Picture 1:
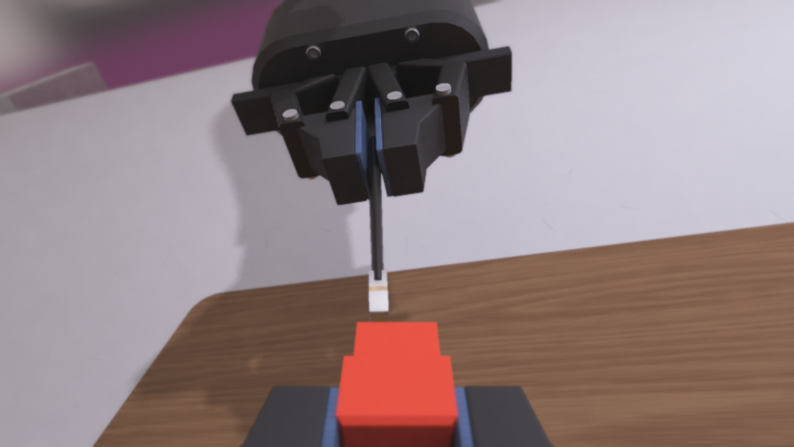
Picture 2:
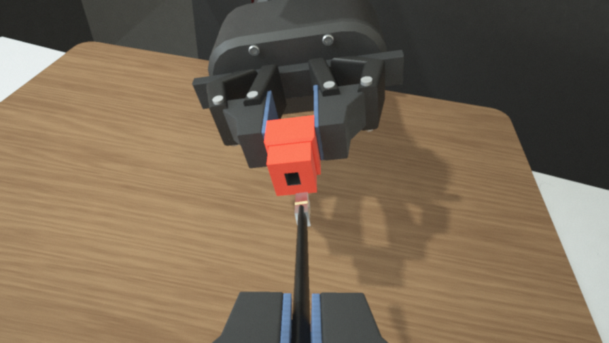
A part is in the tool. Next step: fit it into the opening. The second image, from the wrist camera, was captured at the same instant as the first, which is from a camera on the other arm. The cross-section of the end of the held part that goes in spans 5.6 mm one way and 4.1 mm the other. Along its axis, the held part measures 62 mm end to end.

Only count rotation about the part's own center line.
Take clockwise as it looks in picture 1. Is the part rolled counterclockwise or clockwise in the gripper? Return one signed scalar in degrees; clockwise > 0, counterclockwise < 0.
10

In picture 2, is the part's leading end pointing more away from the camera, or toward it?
Away

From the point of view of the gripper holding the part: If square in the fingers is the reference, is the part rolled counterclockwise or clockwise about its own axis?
Counterclockwise

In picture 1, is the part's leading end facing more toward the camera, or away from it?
Toward
